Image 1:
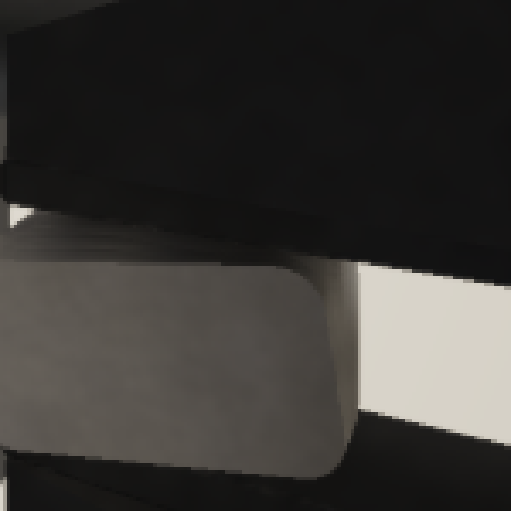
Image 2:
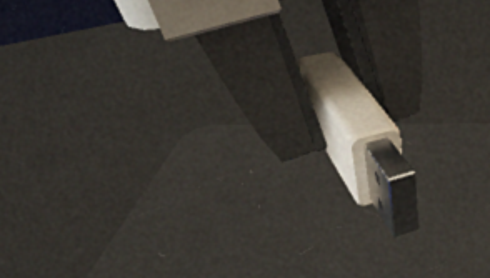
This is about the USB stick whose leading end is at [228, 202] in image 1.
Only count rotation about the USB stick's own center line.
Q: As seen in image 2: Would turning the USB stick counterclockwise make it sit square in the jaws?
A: yes
